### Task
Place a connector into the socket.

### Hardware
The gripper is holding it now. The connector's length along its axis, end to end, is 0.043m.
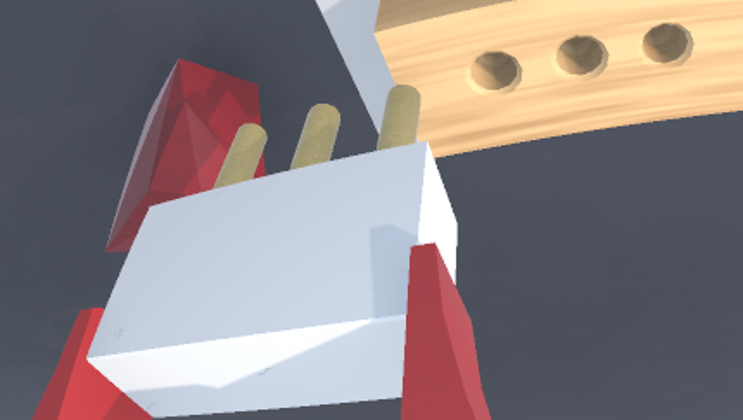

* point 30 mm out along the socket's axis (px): (616, 220)
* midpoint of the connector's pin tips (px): (324, 116)
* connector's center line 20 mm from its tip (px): (296, 212)
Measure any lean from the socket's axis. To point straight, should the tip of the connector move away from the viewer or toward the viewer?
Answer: toward
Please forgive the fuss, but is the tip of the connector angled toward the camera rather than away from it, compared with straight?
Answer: No
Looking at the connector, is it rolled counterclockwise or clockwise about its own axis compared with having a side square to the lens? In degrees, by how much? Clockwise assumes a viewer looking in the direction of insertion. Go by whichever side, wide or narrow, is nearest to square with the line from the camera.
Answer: 36° counterclockwise
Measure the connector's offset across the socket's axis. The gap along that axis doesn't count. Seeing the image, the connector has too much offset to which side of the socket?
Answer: The left
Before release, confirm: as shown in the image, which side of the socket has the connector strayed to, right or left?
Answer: Left
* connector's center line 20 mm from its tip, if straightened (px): (301, 218)
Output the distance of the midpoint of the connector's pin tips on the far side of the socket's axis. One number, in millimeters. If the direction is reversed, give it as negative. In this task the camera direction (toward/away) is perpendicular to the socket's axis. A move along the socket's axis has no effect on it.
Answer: 9.9
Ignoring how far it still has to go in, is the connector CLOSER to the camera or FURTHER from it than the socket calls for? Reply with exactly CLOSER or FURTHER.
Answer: FURTHER
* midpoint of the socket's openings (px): (580, 59)
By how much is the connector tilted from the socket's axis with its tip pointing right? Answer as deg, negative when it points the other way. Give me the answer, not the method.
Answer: 1
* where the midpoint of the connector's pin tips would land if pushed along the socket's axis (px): (326, 108)
